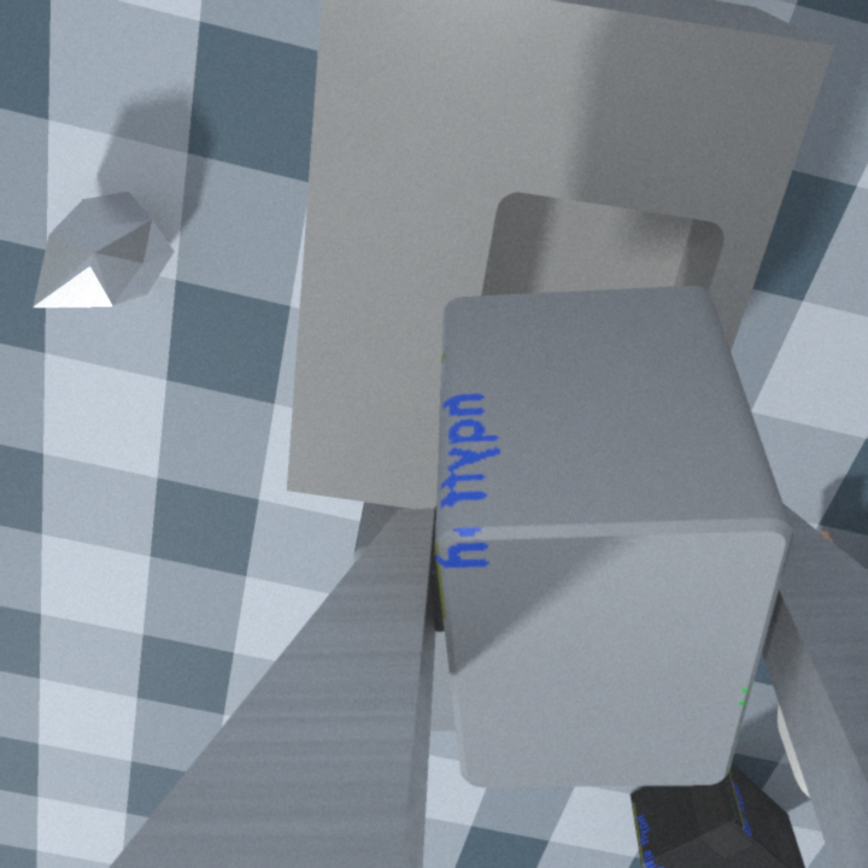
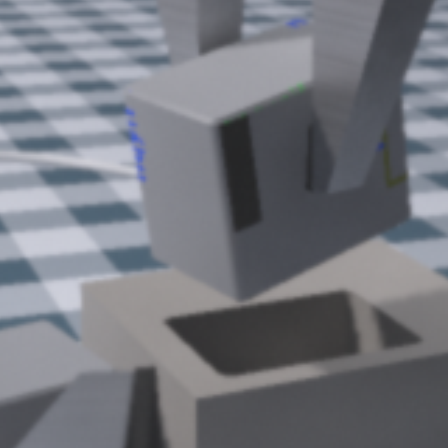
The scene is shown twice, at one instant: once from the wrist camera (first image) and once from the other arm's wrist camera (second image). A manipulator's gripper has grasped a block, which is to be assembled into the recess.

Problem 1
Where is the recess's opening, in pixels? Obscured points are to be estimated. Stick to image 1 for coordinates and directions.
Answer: [578, 358]
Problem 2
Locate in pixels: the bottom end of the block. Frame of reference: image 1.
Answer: [571, 434]
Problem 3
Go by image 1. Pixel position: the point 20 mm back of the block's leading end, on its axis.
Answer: [583, 530]
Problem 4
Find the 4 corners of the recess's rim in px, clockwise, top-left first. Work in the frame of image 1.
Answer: [500, 189], [729, 224], [643, 499], [449, 471]
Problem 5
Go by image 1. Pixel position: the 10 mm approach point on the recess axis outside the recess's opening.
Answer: [583, 384]
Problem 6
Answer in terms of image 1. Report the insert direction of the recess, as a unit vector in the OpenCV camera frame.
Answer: [0.05, -0.51, 0.86]
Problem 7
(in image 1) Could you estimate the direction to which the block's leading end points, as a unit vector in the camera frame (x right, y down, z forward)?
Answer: [0.03, -0.67, 0.74]
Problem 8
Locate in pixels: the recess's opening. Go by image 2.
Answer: [291, 330]
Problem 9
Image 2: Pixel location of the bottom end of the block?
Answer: [282, 238]
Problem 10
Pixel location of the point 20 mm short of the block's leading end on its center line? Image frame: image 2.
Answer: [272, 162]
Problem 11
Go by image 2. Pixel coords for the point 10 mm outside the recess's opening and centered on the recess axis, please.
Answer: [292, 292]
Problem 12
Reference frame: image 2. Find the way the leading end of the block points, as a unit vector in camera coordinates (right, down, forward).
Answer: [0.15, 0.88, 0.46]
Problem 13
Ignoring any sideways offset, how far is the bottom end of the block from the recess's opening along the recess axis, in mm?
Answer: 23.2 mm
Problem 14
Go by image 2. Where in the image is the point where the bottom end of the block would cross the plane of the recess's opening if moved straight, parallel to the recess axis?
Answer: [278, 327]
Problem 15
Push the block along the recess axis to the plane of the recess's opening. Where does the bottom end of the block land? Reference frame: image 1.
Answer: [561, 366]
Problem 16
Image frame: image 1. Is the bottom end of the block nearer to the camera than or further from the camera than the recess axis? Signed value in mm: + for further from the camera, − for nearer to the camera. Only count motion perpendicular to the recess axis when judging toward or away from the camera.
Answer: +1.0
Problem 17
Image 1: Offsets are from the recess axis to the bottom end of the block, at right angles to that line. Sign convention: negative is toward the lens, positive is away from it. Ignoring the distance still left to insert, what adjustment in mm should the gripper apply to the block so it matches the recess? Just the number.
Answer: -1.0
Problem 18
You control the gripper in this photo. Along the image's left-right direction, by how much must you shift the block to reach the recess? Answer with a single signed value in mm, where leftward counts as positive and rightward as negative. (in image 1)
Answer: -3.2 mm
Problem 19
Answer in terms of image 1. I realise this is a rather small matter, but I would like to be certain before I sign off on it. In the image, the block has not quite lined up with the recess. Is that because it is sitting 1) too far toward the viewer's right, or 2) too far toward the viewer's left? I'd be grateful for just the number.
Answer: 2
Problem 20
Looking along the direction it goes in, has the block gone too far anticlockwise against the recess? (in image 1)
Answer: Yes
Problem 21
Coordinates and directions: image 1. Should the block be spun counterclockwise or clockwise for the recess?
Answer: Clockwise
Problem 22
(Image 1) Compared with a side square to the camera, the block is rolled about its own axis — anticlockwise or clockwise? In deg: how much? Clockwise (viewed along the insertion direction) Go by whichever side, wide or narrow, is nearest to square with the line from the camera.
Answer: 6° clockwise
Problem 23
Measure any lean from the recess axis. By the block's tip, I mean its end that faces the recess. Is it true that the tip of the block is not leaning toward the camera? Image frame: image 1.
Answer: No
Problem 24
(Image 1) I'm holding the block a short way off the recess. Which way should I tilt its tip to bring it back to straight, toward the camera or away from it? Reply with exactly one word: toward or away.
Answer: away
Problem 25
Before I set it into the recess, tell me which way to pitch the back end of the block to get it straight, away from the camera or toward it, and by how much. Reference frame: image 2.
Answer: Away from the camera by 8°
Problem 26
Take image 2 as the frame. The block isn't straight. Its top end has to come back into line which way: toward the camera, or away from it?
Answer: away
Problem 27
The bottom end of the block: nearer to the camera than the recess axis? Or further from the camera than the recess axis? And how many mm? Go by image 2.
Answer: 1.3 mm further
